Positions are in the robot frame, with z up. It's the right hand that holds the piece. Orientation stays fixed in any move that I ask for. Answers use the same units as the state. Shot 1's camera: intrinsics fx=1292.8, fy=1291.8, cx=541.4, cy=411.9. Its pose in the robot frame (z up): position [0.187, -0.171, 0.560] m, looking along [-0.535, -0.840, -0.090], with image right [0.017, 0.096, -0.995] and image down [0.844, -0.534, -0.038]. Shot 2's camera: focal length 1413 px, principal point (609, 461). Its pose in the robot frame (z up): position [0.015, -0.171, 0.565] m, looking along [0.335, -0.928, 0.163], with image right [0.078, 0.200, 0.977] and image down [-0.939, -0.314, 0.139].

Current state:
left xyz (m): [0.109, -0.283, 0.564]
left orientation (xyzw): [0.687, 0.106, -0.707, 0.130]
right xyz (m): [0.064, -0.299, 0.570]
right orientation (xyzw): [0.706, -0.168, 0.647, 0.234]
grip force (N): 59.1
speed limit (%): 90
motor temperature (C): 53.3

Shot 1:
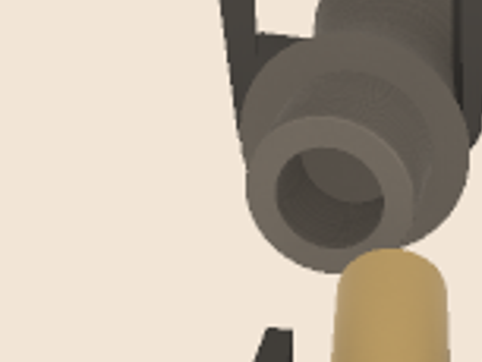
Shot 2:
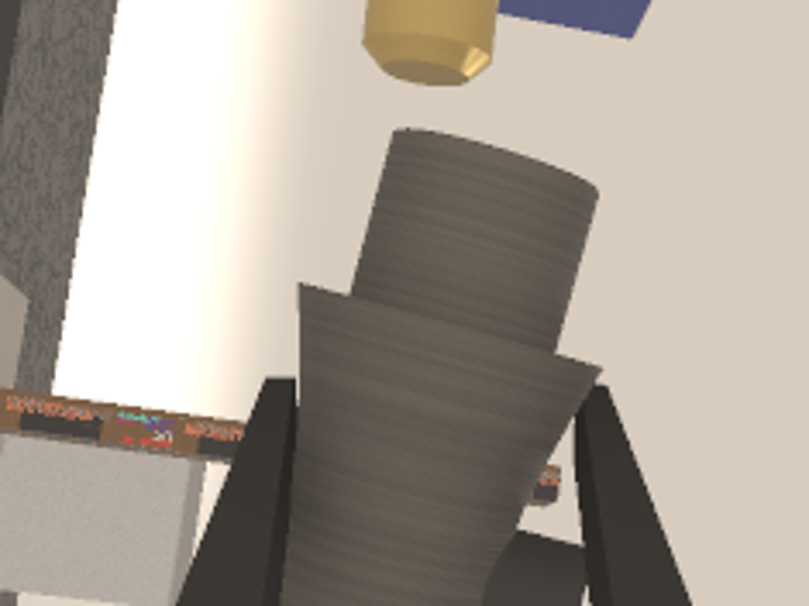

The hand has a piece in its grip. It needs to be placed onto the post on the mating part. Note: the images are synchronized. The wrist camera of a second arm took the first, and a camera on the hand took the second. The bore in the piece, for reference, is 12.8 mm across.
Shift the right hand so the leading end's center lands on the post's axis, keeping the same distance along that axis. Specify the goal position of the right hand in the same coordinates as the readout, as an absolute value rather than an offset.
[0.066, -0.305, 0.563]

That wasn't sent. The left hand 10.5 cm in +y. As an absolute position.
[0.109, -0.178, 0.564]
